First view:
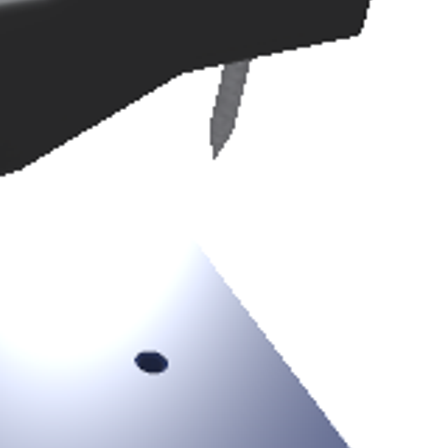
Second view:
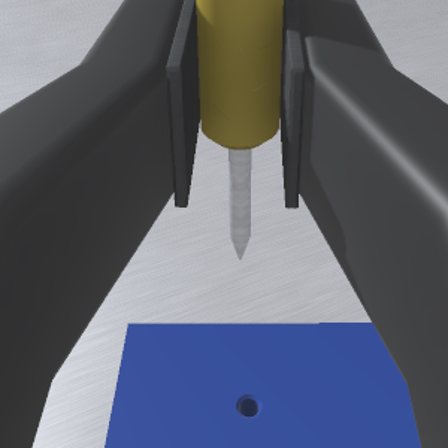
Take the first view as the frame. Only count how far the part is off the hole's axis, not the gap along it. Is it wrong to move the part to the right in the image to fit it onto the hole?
Yes
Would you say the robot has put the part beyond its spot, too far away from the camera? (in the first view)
Yes
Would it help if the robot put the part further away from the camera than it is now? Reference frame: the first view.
No
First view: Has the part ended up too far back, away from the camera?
Yes
